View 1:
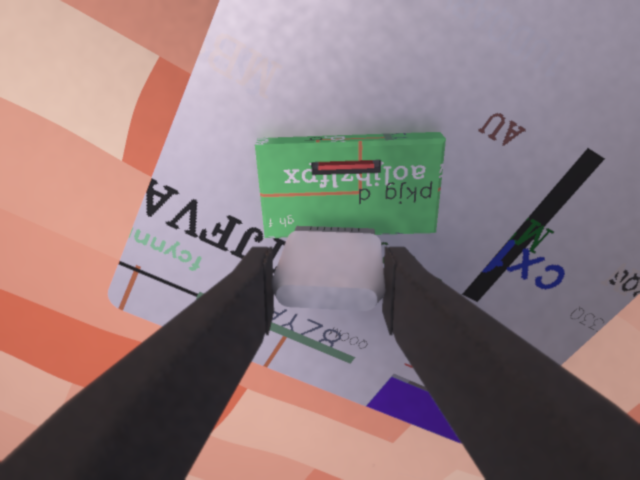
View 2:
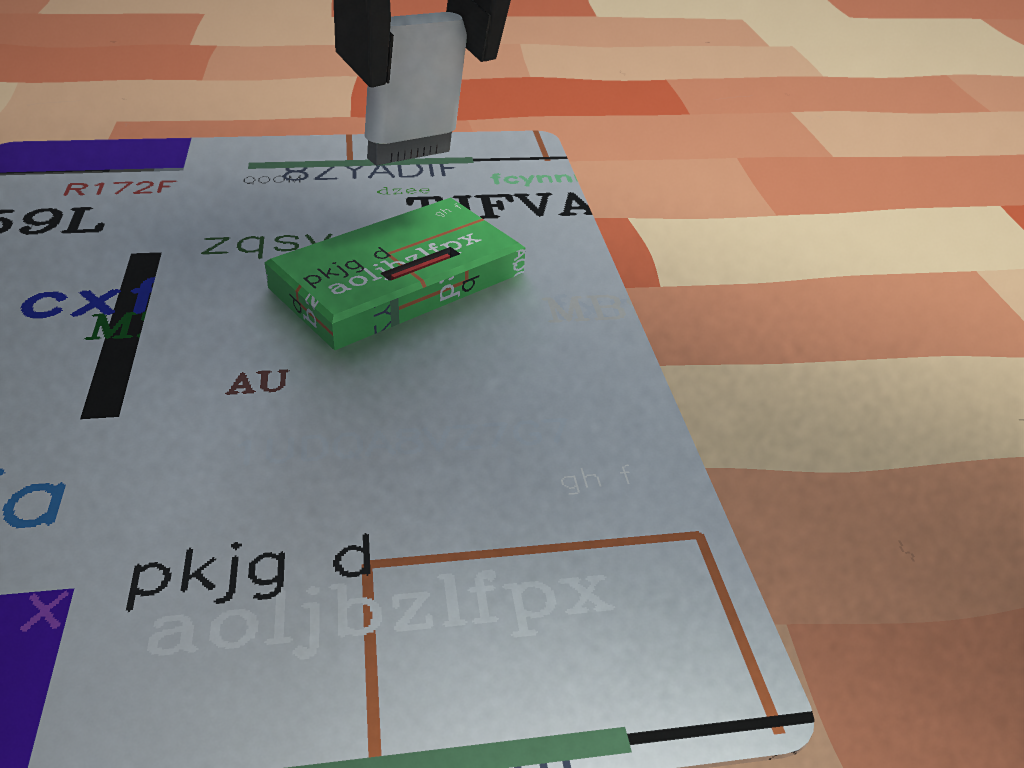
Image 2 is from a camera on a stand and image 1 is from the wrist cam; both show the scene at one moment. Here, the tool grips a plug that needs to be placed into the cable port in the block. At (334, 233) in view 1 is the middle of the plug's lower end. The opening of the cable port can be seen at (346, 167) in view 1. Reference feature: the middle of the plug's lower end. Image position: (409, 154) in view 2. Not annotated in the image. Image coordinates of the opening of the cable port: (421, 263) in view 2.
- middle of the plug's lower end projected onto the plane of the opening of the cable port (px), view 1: (332, 199)
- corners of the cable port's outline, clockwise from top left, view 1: (310, 161), (381, 159), (380, 173), (311, 175)

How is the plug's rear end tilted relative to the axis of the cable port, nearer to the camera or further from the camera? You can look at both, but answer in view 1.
nearer

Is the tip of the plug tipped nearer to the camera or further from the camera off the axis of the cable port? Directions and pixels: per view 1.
further

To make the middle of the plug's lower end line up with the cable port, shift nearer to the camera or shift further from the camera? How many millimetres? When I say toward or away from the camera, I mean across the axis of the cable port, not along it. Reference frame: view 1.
16 mm nearer

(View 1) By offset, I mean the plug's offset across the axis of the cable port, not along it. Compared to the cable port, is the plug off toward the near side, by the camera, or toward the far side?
Toward the far side, 16 mm.

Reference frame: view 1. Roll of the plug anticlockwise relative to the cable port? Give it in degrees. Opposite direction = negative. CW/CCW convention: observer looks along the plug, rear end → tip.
-2
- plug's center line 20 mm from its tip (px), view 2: (413, 103)
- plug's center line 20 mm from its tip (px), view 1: (331, 255)
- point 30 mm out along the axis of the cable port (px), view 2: (419, 192)
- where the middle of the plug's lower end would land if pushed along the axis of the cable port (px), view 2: (411, 240)
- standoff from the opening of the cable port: 36 mm
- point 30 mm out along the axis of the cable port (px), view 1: (350, 191)

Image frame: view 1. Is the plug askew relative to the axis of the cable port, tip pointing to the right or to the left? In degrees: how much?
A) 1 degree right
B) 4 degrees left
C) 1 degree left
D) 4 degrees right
D

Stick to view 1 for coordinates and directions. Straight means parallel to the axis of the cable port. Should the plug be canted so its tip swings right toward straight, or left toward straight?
Left
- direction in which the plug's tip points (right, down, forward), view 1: [0.09, -0.42, 0.91]
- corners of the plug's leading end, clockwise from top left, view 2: (366, 158), (440, 144), (450, 151), (375, 166)

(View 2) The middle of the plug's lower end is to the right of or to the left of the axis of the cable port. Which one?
left

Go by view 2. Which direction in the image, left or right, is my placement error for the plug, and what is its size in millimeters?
Left, 4 mm
